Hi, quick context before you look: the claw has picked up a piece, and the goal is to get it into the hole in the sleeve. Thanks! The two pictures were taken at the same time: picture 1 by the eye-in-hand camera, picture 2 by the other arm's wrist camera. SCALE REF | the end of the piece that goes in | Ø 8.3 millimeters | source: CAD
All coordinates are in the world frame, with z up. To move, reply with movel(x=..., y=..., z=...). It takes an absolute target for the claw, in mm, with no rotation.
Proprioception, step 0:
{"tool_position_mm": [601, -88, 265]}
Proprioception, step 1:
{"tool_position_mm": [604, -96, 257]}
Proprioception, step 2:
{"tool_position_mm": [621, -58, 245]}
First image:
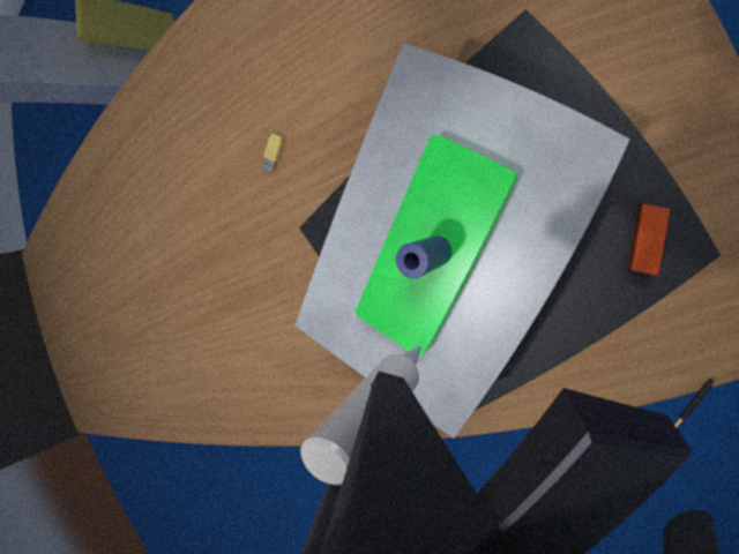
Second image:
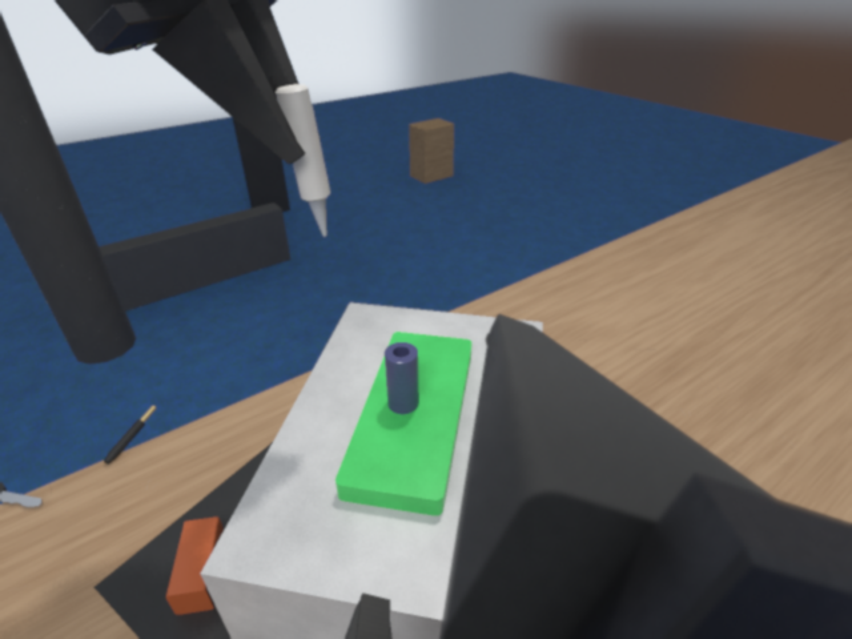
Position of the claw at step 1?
[604, -96, 257]
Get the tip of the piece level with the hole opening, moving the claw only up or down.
movel(x=621, y=-58, z=182)
